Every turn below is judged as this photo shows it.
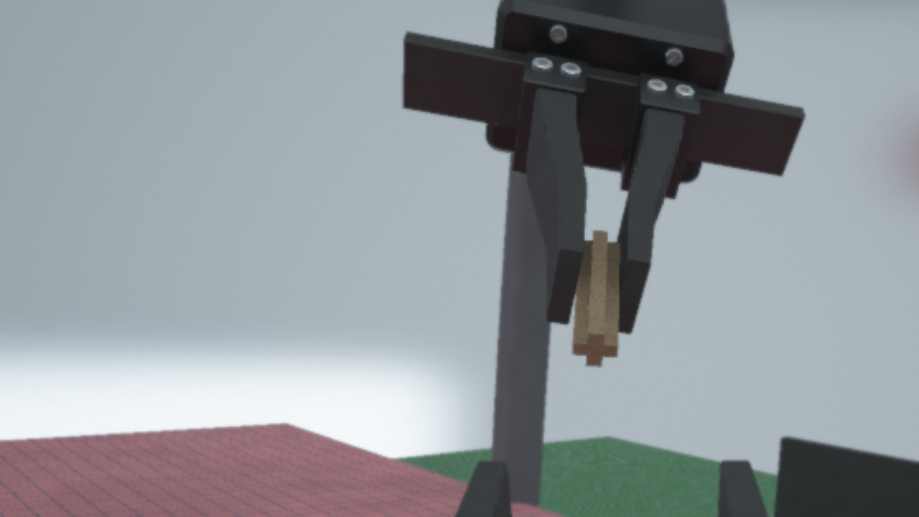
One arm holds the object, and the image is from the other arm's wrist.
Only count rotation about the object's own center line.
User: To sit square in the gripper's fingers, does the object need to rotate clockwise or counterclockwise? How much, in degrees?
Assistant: clockwise, 7°
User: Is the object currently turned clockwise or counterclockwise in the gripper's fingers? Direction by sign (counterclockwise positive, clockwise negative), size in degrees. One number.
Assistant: 7
